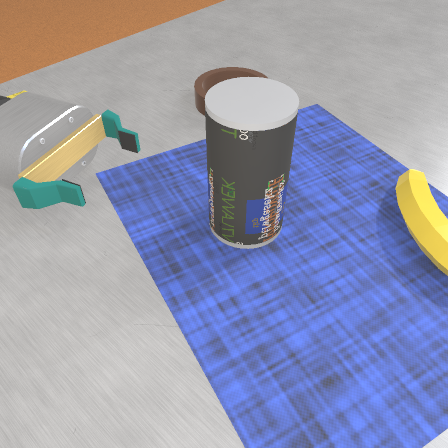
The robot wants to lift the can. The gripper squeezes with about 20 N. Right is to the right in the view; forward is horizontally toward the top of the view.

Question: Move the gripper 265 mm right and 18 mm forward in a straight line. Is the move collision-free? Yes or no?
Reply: No
